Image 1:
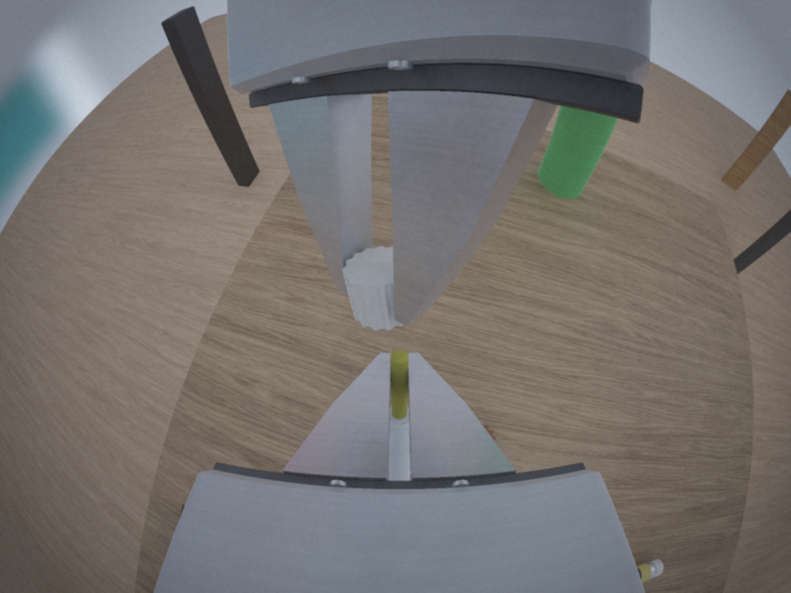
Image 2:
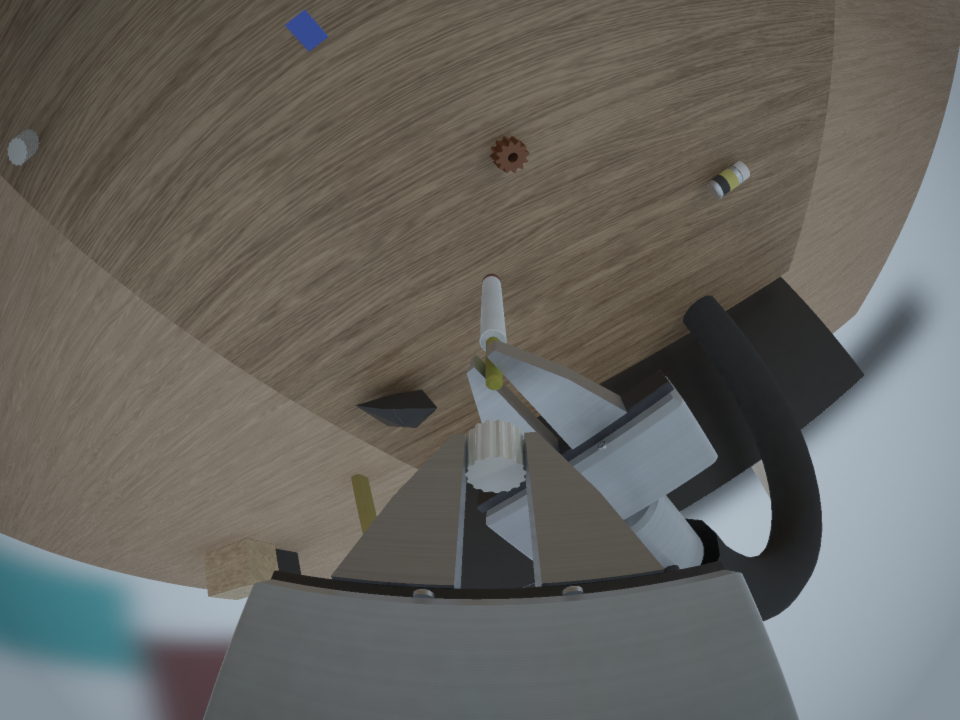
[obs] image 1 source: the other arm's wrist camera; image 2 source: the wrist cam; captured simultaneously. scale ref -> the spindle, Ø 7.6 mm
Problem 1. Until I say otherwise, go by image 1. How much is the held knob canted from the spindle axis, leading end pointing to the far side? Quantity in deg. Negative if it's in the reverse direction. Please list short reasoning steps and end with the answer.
If it were straight, the held knob would be seen about 54° from end-on
It's seen about 48° from end-on
Its rear end leans 54 - 48 = 6° to the near side, so its leading end points to the far side
Final answer: 6
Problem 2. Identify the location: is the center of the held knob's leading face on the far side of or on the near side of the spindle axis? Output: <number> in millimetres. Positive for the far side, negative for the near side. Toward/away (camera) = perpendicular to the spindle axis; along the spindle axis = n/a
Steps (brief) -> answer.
Image 1: leading end at [384, 307], spindle at [399, 353]
Image 2: leading end at [495, 439], spindle at [494, 384]
Let g be the gap along the axis, d the offset away from image 1's camera, and s the offset to the right in image 1
s ≈ -5.1 mm
In image 1 it looks 15.5 mm out along the axis: 0.71 g + 0.7 d + 0.02 s = 15.5
In image 2 it looks 20.6 mm out along the axis: 0.52 g - 0.64 d - 0.57 s = 20.6
Solving: g = 27.3 mm, d = -5.4 mm
Final answer: -5.4
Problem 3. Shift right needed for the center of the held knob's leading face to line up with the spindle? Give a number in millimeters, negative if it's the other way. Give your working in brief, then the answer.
Leading end at [384, 307], spindle at [399, 353]
Gap along the axis ≈ 27.2 mm
Pushed straight on, it lands at [386, 363]
Its miss has a component of 13.0 px left
Scale that way ≈ 2.54 px/mm
Offset = 13.0 / 2.54 = 5.1 mm
Final answer: 5.1
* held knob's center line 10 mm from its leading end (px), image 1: [380, 283]
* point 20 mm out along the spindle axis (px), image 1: [399, 314]
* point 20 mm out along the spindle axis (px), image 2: [495, 412]
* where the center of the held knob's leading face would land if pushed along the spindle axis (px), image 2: [494, 399]
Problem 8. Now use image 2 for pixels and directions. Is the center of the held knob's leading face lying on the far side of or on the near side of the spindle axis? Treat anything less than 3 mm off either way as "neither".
far side
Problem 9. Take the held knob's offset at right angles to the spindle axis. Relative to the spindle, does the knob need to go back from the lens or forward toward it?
Forward toward the lens, 7.5 mm.
